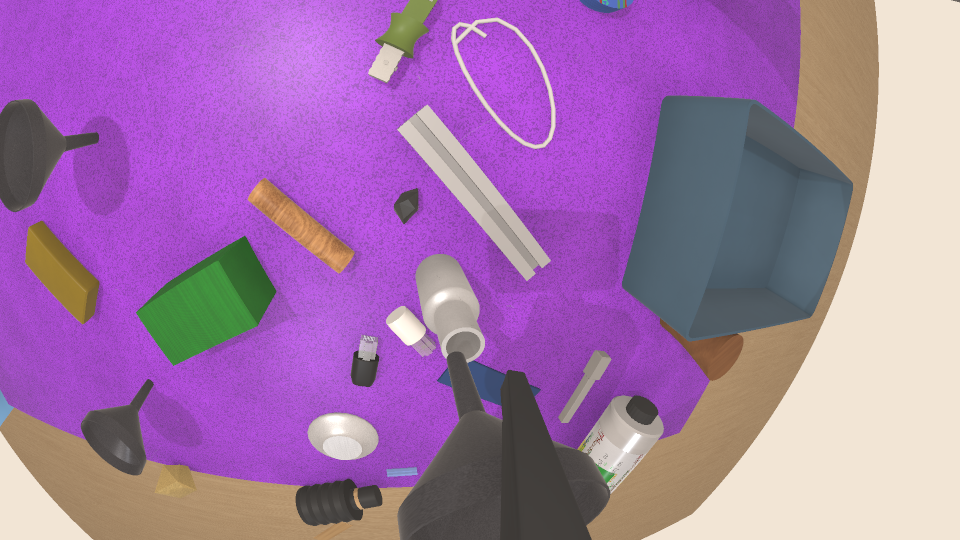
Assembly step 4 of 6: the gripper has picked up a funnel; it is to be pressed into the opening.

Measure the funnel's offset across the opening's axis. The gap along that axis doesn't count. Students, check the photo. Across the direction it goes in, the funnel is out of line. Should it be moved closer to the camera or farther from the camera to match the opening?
Farther
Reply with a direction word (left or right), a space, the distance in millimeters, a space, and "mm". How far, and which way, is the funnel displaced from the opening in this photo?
left 5 mm
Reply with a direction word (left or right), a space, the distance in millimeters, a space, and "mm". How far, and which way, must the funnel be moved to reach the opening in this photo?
right 5 mm
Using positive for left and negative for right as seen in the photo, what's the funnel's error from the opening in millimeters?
+5 mm
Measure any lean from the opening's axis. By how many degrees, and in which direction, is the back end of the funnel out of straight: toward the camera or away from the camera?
2°, away from the camera
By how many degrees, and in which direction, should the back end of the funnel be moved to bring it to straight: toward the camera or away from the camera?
2°, toward the camera
